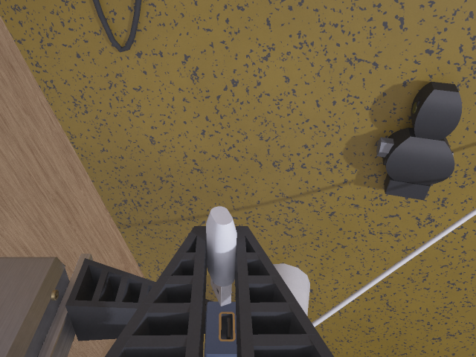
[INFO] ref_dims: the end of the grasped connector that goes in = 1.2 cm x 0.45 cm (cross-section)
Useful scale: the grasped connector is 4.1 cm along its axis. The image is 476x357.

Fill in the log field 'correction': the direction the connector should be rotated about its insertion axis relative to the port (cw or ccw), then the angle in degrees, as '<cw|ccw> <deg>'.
cw 21
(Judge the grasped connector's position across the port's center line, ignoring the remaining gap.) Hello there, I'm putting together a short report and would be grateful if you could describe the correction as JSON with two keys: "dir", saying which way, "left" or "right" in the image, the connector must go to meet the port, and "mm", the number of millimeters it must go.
{"dir": "right", "mm": 3.4}
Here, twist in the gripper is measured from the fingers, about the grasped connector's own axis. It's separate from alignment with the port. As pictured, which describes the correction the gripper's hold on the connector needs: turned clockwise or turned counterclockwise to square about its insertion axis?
It needs to be turned clockwise.
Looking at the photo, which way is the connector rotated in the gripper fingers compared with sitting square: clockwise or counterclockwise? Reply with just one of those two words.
counterclockwise
